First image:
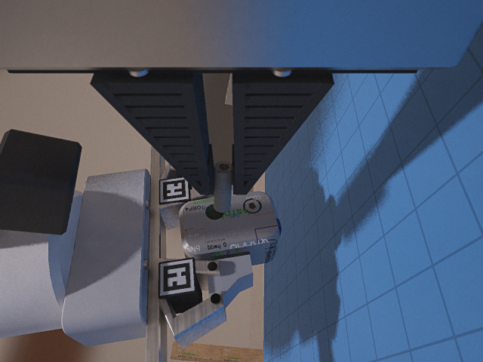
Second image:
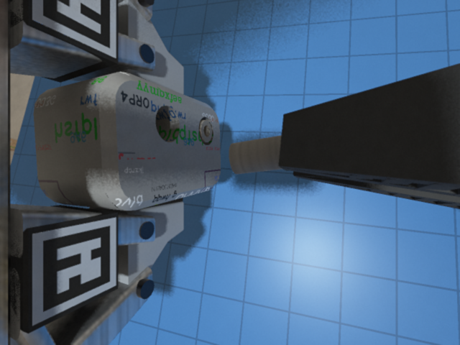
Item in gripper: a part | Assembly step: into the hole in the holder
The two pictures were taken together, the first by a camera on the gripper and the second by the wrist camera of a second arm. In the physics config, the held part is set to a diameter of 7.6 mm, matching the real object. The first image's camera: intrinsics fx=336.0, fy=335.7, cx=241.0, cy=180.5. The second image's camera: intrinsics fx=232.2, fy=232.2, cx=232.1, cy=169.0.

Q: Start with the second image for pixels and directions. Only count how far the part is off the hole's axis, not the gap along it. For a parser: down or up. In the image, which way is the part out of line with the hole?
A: down
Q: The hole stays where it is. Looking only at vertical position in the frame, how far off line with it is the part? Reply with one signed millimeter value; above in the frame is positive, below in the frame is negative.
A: -9.7 mm
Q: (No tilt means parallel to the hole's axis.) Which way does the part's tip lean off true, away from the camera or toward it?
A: Toward
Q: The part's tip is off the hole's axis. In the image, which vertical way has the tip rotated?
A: Down
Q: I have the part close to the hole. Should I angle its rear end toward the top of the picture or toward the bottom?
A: Bottom
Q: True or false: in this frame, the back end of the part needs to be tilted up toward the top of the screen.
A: False
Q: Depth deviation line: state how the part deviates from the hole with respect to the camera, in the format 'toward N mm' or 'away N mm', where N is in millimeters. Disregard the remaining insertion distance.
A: away 1.6 mm
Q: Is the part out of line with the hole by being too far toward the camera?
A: No
